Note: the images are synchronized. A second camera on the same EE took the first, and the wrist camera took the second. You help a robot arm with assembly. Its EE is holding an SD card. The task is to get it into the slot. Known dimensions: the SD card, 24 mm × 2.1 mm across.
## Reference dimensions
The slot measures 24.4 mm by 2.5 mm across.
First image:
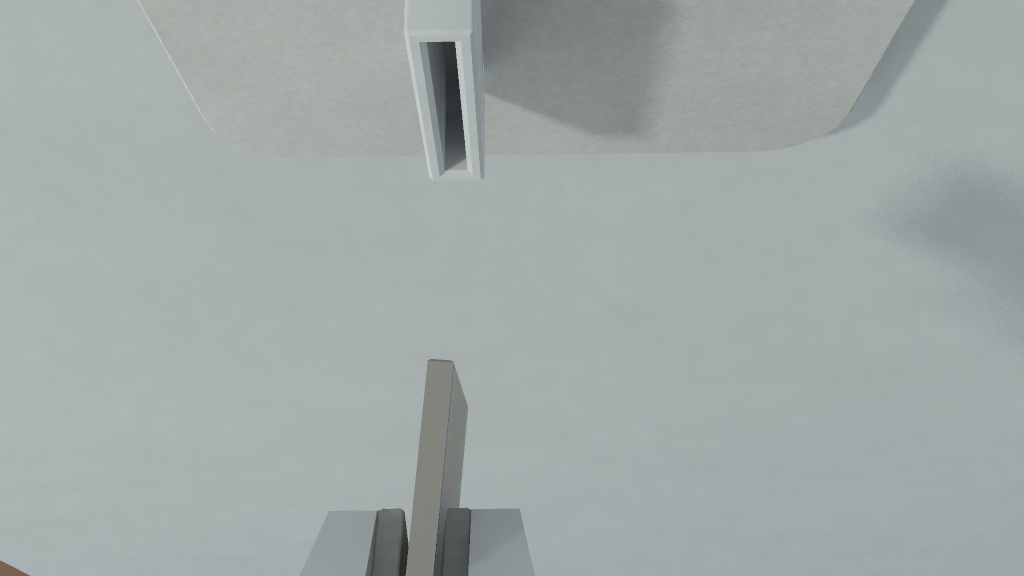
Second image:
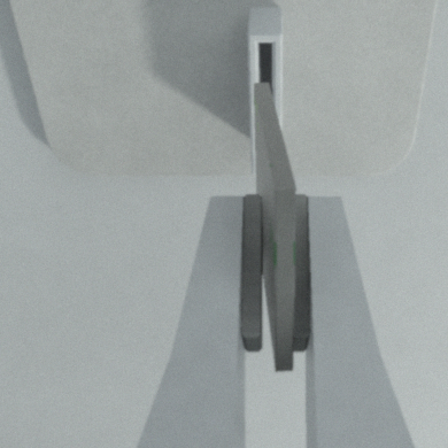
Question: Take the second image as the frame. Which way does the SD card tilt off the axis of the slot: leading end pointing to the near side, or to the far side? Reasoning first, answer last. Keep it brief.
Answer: If it were straight, the SD card would be seen about 30° from end-on
It's seen about 25° from end-on
Its tail end leans 30 - 25 = 5° to the near side, so its leading end points to the far side
=> Far side

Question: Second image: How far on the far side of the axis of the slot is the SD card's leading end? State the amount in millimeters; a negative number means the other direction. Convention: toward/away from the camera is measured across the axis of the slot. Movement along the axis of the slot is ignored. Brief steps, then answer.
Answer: The second image: leading end at (262, 163), slot at (265, 110)
The first image: leading end at (450, 384), slot at (449, 117)
Let g be the gap along the axis, d the offset away from the second image's camera, and s the offset to the right in the second image
s ≈ -0.3 mm
In the second image it looks 7.6 mm out along the axis: 0.43 g + 0.9 d = 7.6
In the first image it looks 24.1 mm out along the axis: 0.87 g - 0.5 d + 0.01 s = 24.1
Solving: g = 25.5 mm, d = -3.8 mm
=> -3.8

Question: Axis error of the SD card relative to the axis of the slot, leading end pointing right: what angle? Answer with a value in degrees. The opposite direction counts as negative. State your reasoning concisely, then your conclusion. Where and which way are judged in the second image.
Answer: Leading end at (262, 163)
30 mm back along its center line: (282, 279)
If it were straight, that would be at (258, 301)
The difference has a component of 23.8 px right
At about 9.08 px/mm, that's 23.8 / 9.08 = 2.6 mm
Its tail end leans asin(2.6 / 30) = 5° that way, so its leading end points left
=> -5

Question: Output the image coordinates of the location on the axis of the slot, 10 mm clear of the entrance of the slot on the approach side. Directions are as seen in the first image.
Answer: (448, 211)

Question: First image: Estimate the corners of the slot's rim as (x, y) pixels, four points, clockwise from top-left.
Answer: (426, 45), (454, 45), (467, 174), (444, 174)

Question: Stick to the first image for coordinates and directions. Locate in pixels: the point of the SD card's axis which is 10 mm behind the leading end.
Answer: (440, 495)

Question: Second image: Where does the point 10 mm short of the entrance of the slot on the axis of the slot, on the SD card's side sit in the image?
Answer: (265, 136)

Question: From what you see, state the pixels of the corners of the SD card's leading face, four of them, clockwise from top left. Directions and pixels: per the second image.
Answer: (253, 82), (268, 82), (270, 232), (257, 232)

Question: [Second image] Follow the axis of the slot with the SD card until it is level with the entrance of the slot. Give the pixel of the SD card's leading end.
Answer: (264, 90)

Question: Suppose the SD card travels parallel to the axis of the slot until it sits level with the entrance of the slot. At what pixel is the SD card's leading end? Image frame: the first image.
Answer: (452, 136)

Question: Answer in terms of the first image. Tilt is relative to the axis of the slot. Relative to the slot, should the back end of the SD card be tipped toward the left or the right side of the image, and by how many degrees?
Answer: Toward the right side, 5 degrees

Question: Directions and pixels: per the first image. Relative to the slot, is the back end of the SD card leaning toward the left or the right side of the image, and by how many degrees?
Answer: Toward the left side, 5 degrees

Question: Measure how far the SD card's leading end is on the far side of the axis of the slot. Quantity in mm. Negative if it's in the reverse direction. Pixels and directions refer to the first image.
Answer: +3.8

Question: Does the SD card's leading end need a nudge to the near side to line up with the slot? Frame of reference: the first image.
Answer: Yes

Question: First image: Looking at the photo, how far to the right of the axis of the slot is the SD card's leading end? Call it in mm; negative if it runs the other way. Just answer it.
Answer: +0.4
